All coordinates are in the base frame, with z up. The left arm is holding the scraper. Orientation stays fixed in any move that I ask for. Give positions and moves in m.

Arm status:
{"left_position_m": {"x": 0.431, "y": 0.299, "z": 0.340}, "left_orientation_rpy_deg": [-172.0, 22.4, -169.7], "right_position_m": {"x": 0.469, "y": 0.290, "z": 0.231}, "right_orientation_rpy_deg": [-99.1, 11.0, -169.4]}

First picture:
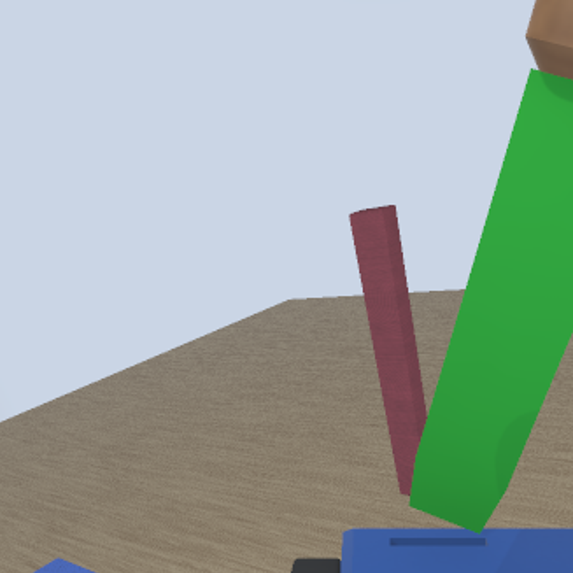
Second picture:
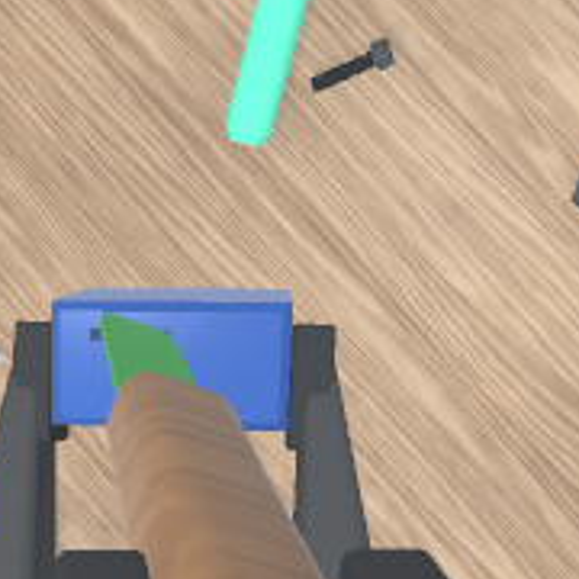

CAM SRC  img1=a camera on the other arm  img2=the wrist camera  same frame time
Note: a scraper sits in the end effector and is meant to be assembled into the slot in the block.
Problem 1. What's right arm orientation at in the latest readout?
[-99.1, 11.0, -169.4]
